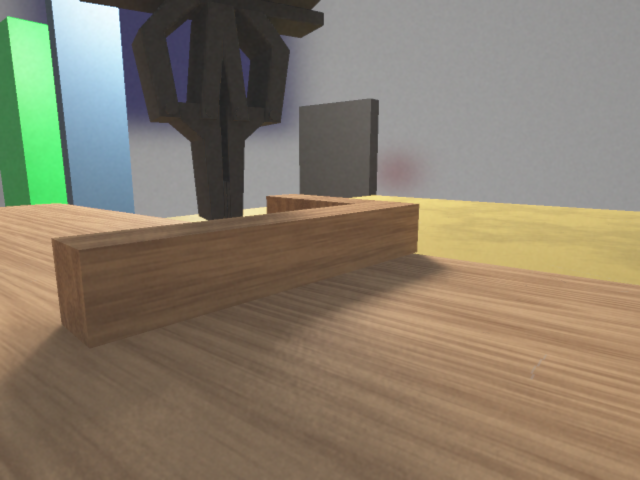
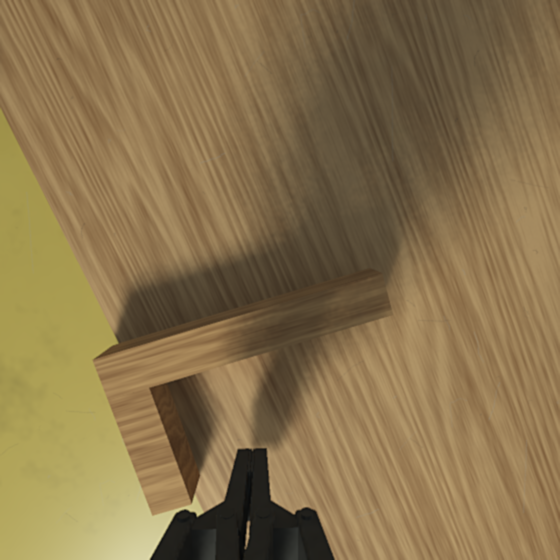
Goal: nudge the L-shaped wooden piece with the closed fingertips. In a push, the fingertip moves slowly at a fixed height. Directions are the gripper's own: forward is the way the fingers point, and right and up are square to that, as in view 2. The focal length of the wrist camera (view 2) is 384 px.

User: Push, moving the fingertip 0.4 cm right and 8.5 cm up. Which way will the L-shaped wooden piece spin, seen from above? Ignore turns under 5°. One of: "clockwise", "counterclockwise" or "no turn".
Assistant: counterclockwise

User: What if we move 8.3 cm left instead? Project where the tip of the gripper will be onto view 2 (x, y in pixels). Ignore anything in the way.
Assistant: [72, 474]
